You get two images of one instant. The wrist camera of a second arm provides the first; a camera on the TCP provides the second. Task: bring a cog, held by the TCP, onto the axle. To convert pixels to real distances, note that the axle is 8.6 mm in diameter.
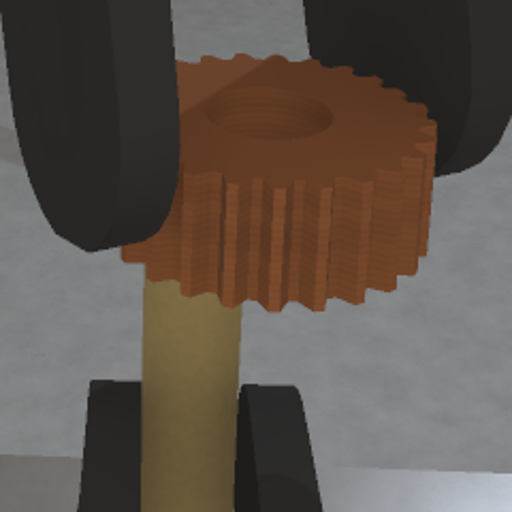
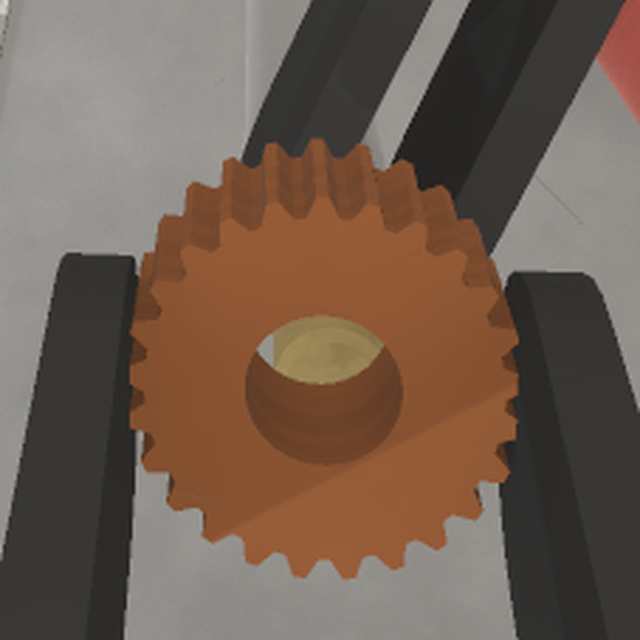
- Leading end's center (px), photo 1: (262, 222)
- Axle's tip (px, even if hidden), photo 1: (194, 237)
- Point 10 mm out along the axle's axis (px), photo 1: (198, 129)
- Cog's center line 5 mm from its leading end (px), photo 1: (265, 164)
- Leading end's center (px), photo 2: (317, 315)
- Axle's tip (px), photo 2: (333, 389)
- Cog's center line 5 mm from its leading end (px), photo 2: (320, 354)
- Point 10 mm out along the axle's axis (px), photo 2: (340, 472)
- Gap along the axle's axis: 5 mm
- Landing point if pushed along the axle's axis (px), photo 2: (315, 277)
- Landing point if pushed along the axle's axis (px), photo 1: (259, 282)

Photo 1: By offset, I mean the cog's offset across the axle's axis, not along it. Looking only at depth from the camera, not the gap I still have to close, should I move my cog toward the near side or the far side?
Toward the far side.

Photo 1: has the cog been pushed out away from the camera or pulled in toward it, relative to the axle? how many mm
pulled in toward the camera, 7 mm

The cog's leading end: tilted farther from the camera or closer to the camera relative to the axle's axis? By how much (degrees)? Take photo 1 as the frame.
0°

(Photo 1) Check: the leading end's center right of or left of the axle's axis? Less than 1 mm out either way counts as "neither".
Right
